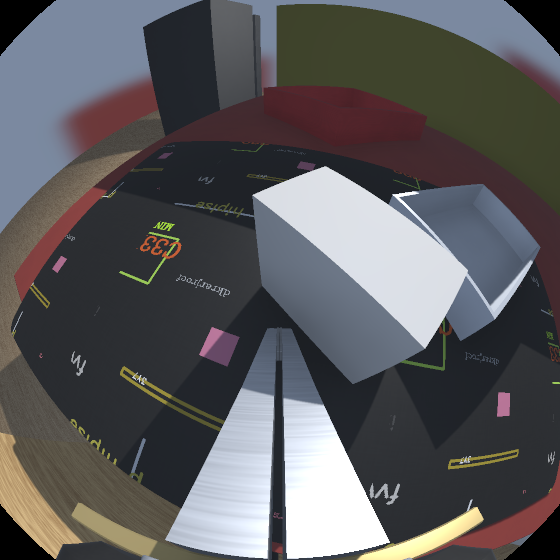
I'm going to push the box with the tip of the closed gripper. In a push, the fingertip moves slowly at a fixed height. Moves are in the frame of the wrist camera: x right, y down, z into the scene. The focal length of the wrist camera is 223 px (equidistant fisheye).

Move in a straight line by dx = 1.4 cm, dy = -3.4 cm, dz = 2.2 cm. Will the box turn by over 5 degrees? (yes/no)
yes

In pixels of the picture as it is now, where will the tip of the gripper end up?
[299, 277]

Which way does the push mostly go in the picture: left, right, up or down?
up

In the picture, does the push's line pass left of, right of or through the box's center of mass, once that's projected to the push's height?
Left of it
